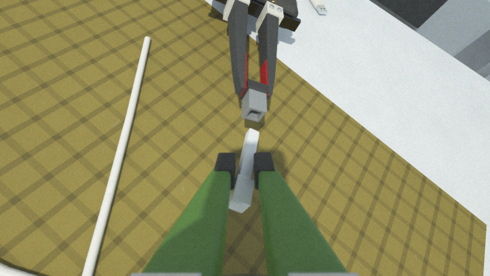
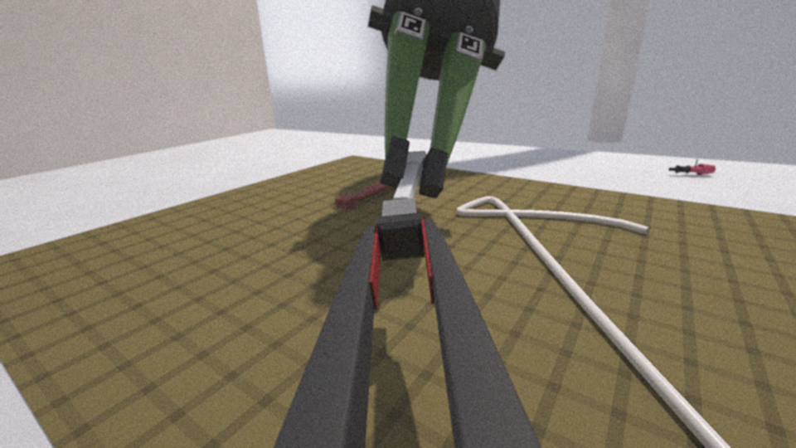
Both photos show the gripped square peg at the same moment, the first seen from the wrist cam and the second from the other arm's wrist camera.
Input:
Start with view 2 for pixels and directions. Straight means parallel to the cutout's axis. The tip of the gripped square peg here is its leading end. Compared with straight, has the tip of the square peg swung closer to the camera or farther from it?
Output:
farther
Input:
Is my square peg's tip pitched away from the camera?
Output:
Yes.
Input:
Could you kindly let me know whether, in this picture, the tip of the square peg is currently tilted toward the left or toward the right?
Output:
The tip is tilted toward the left.
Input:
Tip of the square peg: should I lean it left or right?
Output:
Right.
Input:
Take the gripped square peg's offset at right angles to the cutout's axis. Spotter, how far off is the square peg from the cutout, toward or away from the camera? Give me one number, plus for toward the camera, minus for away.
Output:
-2 mm
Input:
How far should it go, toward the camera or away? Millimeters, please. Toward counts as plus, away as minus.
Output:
+2 mm
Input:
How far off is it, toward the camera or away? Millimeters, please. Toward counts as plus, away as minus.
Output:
-2 mm
